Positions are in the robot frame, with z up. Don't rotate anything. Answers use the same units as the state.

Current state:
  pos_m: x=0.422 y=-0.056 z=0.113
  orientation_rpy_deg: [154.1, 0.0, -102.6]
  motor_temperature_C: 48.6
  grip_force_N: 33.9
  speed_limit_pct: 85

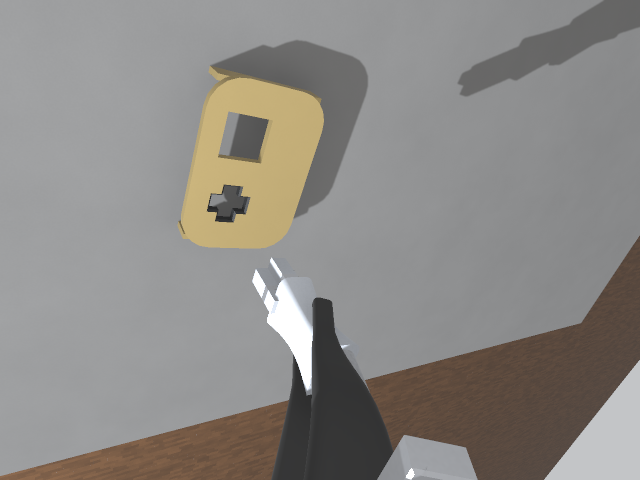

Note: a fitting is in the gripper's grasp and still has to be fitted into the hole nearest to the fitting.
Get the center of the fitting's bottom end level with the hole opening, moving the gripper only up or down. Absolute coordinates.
x=0.422 y=-0.056 z=0.051
